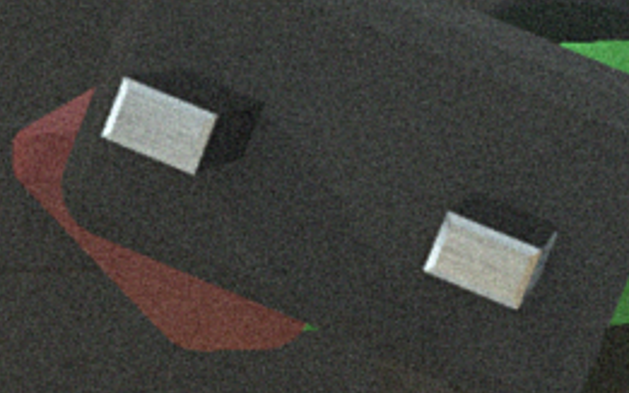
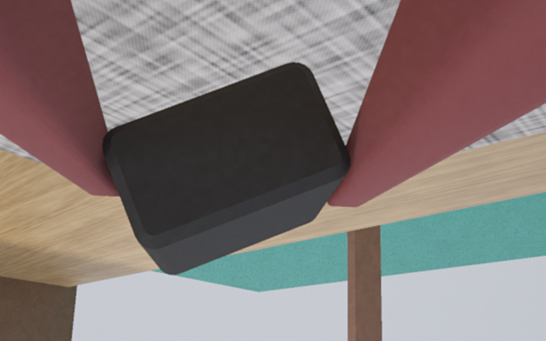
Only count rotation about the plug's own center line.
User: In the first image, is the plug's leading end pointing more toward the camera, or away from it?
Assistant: Toward
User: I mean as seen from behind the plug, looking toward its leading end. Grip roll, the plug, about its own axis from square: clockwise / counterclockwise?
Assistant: Counterclockwise
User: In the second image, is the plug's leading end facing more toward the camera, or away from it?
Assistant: Away
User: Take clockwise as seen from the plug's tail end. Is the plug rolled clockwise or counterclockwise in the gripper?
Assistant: Counterclockwise
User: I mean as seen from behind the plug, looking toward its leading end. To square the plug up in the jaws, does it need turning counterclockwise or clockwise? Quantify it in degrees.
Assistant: 24.1° clockwise
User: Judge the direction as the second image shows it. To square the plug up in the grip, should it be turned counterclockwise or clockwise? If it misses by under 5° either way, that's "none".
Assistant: Clockwise
